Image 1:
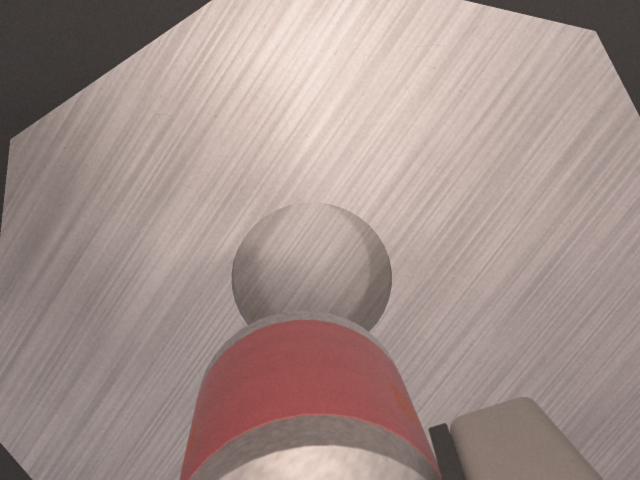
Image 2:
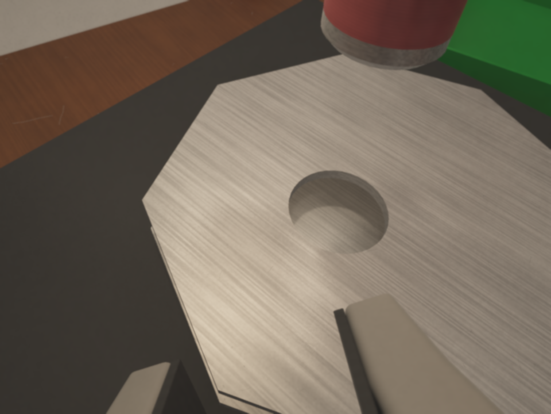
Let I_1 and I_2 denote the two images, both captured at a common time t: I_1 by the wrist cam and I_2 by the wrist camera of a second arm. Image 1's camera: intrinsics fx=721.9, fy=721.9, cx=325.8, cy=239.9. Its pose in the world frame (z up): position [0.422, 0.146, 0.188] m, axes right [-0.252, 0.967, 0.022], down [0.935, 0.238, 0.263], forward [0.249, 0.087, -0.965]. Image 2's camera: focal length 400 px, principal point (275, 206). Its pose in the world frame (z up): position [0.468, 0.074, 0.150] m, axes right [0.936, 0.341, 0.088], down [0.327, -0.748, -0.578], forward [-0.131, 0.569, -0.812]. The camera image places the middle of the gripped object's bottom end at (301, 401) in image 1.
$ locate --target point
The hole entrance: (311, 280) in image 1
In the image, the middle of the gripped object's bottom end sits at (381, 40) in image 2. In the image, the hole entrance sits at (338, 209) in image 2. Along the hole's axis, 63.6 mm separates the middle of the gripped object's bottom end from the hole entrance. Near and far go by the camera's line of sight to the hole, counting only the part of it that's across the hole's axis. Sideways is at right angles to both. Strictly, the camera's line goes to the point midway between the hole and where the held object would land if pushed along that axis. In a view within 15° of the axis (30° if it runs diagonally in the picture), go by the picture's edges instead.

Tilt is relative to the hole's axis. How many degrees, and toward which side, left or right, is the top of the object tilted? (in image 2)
2 degrees, left
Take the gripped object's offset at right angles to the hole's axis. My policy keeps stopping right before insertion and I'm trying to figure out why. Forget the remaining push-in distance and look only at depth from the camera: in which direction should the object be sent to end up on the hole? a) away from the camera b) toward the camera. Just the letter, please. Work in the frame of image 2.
a
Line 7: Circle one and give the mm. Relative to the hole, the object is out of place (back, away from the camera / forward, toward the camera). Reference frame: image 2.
Forward, toward the camera, 2.7 mm
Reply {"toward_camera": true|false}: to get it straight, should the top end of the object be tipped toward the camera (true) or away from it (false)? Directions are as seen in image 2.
{"toward_camera": true}
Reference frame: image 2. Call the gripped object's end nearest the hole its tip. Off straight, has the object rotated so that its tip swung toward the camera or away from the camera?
Toward the camera
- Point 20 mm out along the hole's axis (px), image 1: (312, 314)
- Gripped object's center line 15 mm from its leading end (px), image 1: (307, 463)
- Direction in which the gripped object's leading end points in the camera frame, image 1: [-0.08, -0.24, 0.97]
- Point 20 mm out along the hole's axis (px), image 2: (352, 171)
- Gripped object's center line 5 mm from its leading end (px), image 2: (387, 16)
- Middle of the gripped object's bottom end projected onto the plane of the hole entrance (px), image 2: (324, 210)
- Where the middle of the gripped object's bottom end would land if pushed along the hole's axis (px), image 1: (304, 259)
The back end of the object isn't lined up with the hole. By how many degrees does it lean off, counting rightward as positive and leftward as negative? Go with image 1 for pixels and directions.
+3°
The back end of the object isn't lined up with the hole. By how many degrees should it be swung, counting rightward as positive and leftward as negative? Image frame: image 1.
-3°
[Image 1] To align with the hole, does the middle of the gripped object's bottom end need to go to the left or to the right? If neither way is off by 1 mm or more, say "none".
Right
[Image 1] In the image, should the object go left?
No
